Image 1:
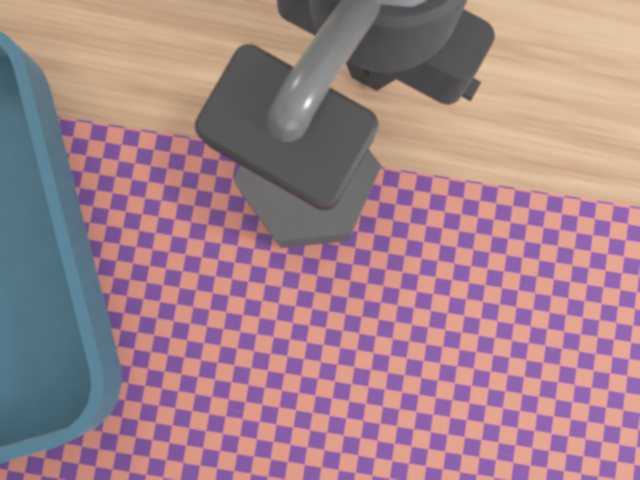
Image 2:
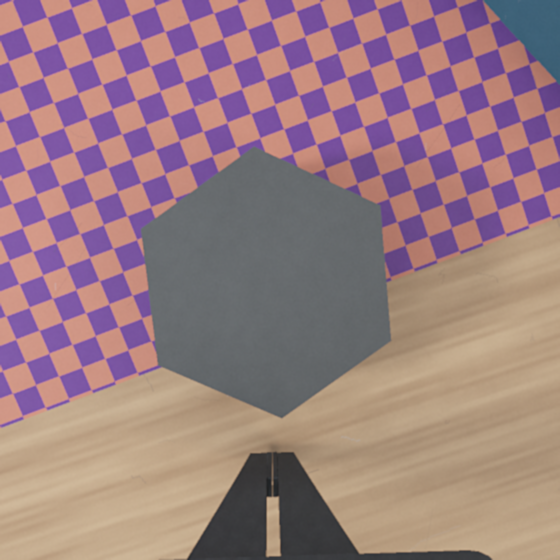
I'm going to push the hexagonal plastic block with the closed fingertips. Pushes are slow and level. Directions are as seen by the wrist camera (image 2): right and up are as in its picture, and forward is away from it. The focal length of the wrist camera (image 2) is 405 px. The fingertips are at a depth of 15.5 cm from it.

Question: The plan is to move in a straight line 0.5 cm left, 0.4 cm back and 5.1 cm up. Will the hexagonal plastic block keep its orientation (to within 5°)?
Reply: Yes.

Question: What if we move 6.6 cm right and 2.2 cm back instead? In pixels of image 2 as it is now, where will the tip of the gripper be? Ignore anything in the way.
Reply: (472, 490)

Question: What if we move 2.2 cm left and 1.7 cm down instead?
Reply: (215, 505)

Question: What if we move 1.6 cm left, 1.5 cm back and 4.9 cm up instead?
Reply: (225, 337)

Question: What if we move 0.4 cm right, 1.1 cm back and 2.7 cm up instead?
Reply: (283, 399)
